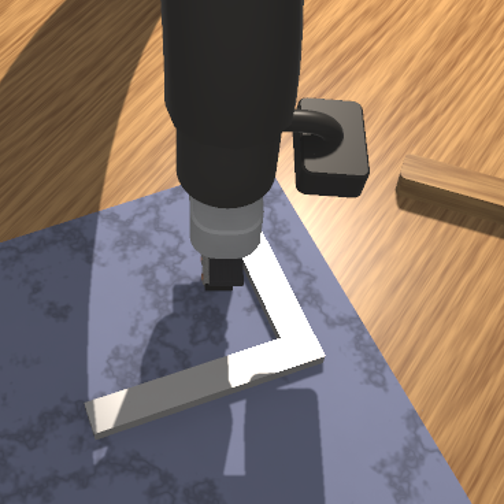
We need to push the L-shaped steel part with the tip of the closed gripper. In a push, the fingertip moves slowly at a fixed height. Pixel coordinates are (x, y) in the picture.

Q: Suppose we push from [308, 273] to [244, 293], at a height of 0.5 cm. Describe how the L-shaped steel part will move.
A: It slides, and turns counterclockwise by about 10° (seen from above).
